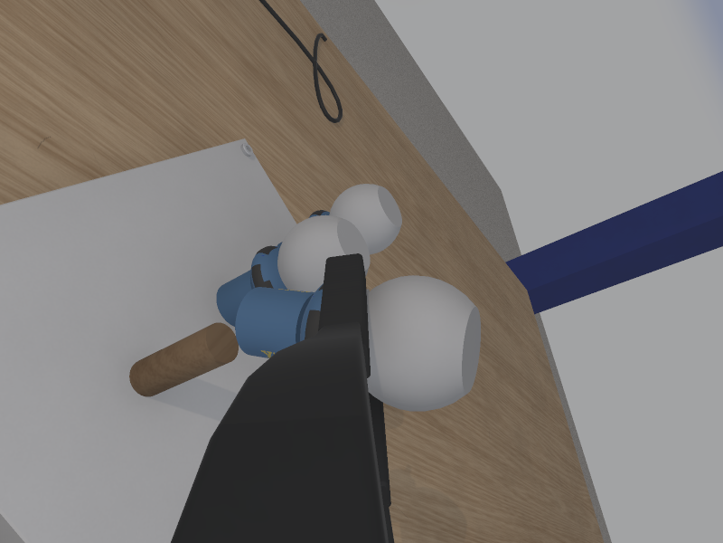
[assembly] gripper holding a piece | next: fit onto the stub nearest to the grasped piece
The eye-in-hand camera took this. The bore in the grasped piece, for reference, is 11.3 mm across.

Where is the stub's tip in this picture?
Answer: (222, 342)

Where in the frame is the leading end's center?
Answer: (256, 320)

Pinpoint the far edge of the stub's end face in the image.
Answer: (235, 336)

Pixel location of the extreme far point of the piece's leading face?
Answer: (275, 312)

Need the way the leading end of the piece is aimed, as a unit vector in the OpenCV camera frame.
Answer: [-0.91, -0.07, 0.41]

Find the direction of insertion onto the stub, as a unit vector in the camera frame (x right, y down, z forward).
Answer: [-0.81, 0.39, 0.43]

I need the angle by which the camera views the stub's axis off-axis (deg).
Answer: 47

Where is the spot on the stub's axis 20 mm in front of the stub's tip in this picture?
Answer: (282, 314)

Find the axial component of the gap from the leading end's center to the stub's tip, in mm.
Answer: 9.7

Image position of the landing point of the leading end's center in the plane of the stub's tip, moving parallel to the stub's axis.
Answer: (228, 334)

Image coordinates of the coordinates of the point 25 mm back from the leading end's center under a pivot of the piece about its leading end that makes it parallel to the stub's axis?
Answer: (337, 282)

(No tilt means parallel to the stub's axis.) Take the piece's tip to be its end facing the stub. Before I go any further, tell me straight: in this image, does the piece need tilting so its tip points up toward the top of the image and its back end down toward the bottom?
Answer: No

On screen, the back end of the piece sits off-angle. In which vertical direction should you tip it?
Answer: Up

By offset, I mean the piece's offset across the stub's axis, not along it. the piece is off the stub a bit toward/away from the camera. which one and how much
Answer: away, 3.2 mm

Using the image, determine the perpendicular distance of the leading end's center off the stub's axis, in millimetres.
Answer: 3.4
